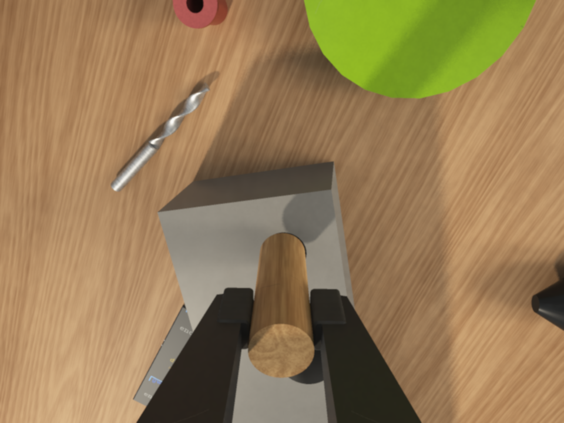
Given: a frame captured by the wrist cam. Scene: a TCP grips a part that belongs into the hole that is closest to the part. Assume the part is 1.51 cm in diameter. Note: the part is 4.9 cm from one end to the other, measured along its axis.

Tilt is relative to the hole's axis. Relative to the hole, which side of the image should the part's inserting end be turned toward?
Right

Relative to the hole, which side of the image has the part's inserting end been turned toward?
Left

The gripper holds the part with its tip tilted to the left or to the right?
The tip is tilted to the left.

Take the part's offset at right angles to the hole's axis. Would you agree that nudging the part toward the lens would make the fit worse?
Yes

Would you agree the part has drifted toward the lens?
Yes

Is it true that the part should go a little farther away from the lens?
Yes
